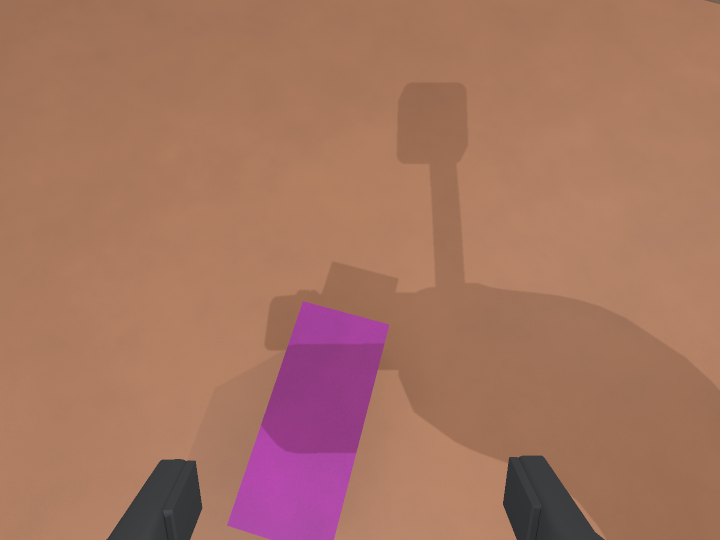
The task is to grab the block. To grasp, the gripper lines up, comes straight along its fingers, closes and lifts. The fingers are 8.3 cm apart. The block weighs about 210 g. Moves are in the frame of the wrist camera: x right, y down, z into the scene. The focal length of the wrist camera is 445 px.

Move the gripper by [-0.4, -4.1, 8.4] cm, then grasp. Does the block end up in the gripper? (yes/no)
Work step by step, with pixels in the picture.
Open fingertips: [257, 307] and [438, 306]
Their height above the table: 5.8 cm
Way in: clear.
The fingers overlap it by 1.3 cm from their tips.
Width at the pads: 4.3 cm
Once gripped, the pads press on it about 10° from head-on.
Weight: about 210 g
Center of mass: [320, 420]
The pads can hold that.
Answer: yes
